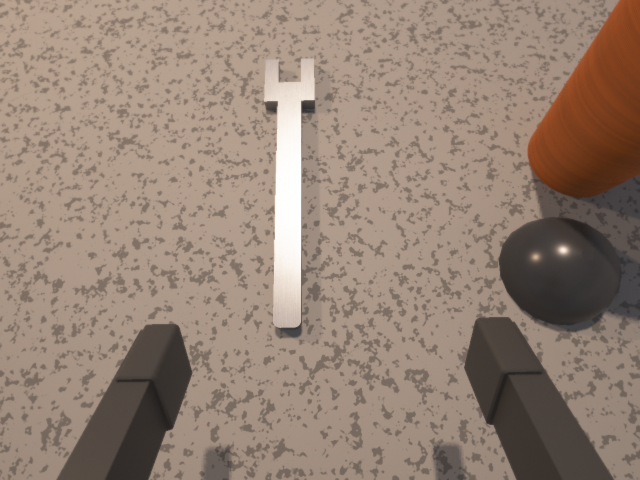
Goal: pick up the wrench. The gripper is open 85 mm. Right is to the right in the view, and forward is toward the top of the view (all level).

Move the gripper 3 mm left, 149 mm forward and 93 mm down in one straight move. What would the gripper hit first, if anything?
The table

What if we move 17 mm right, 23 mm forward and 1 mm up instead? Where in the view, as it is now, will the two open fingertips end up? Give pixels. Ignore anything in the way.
(246, 273) and (512, 268)

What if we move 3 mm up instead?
(183, 349) and (472, 343)
